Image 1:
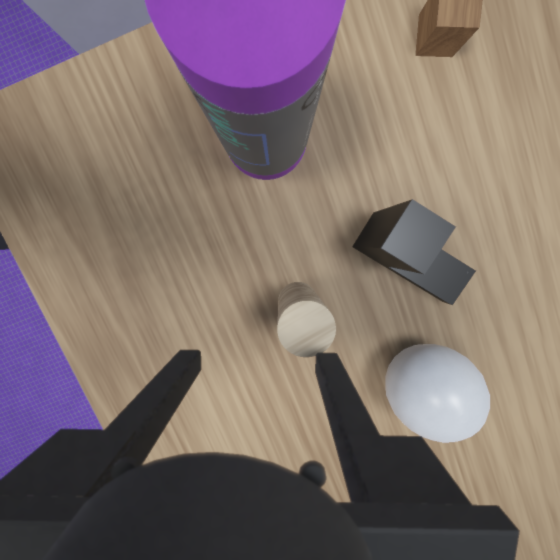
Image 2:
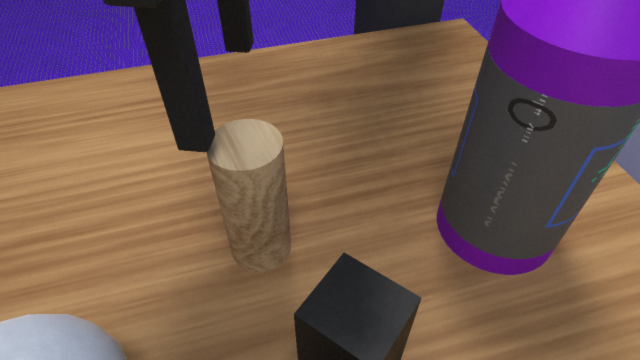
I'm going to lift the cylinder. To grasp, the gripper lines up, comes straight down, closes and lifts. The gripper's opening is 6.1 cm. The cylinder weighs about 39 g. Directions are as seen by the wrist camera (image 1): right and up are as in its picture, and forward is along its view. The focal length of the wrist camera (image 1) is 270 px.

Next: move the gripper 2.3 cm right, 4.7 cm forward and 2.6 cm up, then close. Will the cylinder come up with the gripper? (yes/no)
yes
